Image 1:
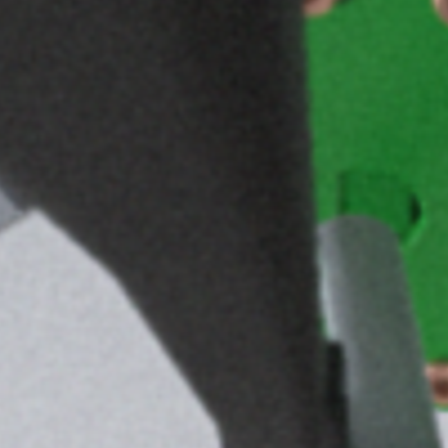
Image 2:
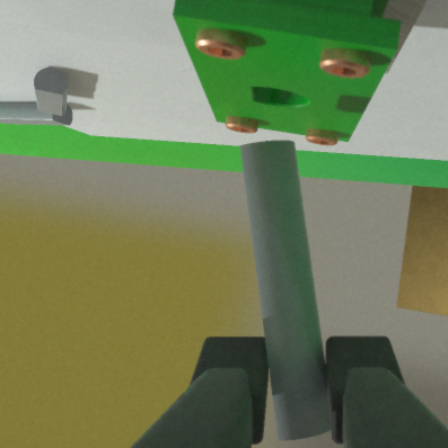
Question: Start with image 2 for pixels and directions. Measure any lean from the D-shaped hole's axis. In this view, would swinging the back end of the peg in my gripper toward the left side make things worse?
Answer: No

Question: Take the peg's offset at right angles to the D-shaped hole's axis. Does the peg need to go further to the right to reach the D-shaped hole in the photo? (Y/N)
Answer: Y

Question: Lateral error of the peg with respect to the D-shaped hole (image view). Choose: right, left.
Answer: Left
